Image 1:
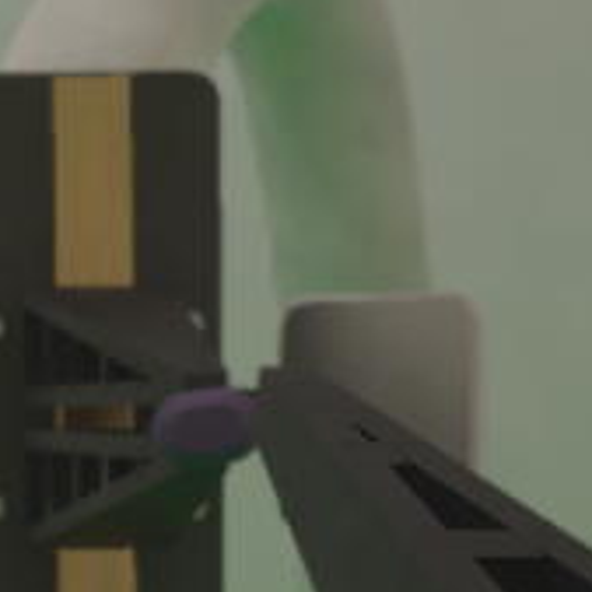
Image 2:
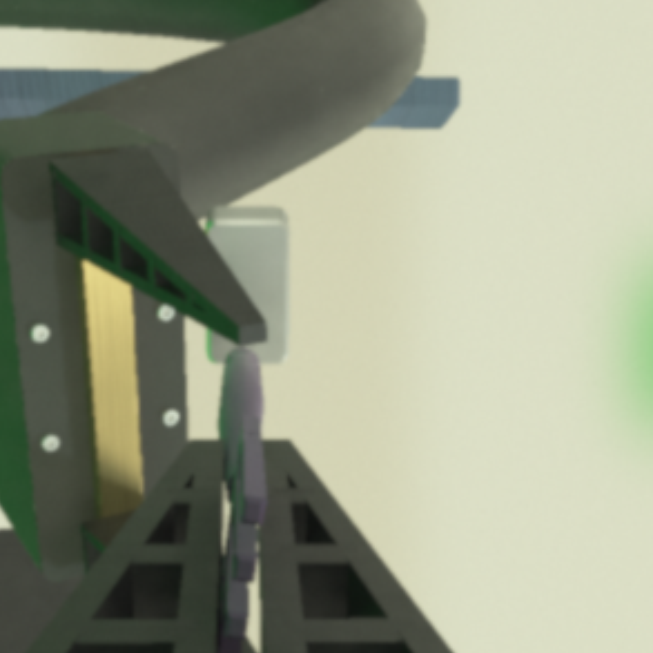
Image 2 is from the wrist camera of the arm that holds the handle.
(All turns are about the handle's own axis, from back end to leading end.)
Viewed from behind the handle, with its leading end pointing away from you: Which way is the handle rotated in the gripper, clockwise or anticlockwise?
Clockwise
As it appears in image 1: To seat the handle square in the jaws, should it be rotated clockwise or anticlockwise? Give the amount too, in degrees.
Clockwise, 8°
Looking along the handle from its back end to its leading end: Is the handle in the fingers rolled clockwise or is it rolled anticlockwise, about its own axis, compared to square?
Clockwise
